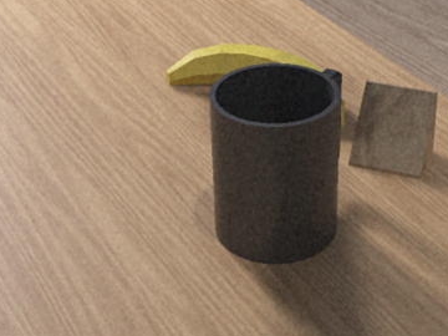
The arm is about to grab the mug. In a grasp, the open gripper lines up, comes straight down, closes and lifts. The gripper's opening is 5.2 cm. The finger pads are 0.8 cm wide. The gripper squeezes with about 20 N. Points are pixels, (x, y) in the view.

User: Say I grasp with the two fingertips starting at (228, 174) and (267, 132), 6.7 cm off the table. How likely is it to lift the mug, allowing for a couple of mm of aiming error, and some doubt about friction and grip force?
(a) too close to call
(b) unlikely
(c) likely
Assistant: c
